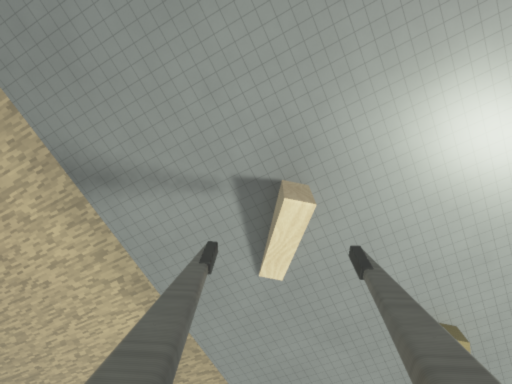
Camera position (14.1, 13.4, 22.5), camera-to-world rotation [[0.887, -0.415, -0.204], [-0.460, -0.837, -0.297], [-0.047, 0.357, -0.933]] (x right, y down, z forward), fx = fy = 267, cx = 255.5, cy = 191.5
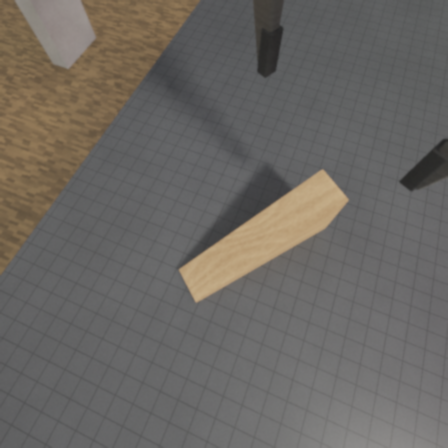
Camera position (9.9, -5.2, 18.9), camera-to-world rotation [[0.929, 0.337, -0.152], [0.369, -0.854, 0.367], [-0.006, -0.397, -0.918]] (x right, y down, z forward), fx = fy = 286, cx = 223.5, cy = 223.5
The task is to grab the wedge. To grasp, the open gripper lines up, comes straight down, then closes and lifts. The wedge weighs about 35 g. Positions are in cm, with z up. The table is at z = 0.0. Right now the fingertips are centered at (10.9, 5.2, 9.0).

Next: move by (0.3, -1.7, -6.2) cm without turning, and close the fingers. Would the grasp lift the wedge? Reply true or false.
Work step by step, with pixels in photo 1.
Open fingertips: (245, 220) and (339, 223)
Their height above the table: 2.8 cm
Way in: clear.
The fingers overlap it by 0.8 cm from their tips.
Width at the pads: 2.5 cm
Once gripped, the pads press on it about 10° from head-on.
Weight: about 35 g
Center of mass: (286, 226), 1.1 cm horizontally from the middle of where it's gripped
The pads can hold that.
Answer: true
